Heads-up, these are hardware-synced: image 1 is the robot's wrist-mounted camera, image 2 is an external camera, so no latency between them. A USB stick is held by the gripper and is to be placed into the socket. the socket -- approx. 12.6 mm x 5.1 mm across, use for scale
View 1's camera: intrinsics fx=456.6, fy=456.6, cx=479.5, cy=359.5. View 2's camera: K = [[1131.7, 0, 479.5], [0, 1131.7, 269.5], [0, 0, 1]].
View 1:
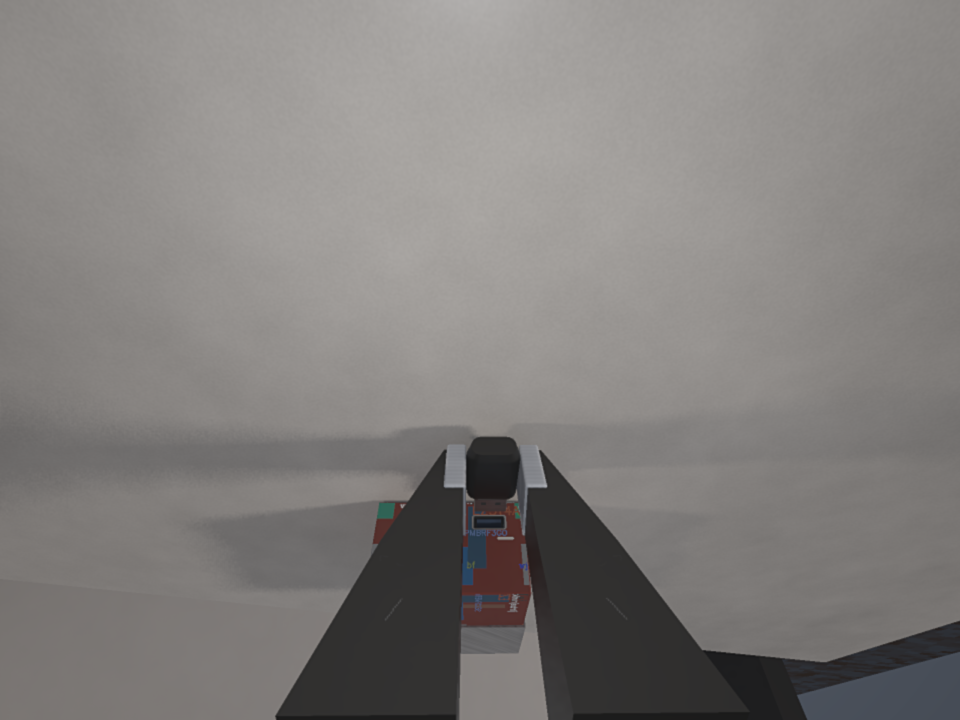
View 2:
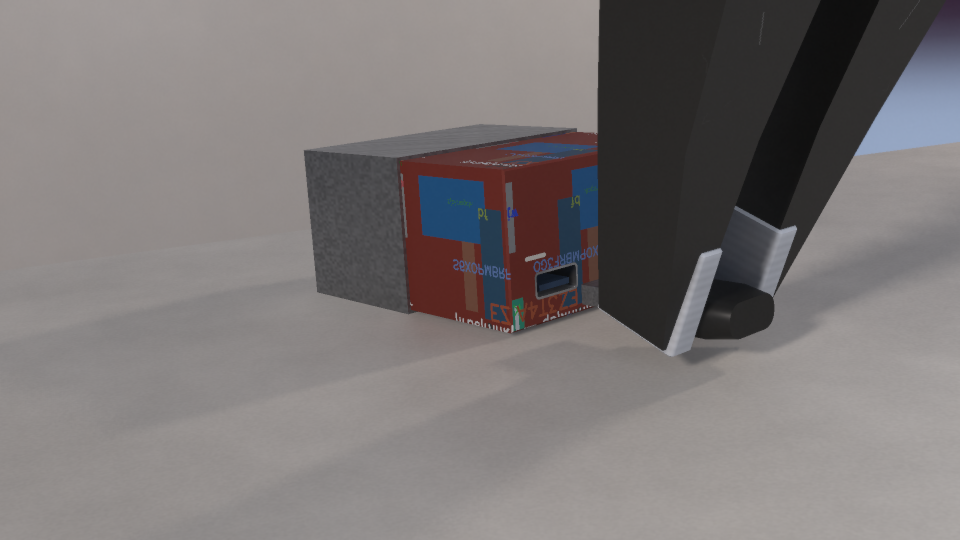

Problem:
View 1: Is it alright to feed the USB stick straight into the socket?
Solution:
Yes. It's lined up and straight, so slide it straight in.
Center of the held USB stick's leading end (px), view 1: (489, 506)
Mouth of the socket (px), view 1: (489, 522)
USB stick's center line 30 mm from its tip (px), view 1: (493, 461)
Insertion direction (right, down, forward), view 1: [-0.02, 0.72, 0.69]
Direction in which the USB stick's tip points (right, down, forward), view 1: [-0.02, 0.72, 0.69]
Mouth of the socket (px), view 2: (556, 280)
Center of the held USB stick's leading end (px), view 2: (599, 288)
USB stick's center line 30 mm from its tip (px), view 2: (714, 309)
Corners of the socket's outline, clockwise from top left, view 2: (536, 275), (575, 264), (576, 286), (537, 297)
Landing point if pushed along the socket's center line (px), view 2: (557, 280)
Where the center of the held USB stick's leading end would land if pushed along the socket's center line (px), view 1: (488, 522)
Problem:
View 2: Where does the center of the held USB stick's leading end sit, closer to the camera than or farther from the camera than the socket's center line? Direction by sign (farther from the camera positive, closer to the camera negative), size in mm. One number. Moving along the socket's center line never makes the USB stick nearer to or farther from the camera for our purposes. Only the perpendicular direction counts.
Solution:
0.1
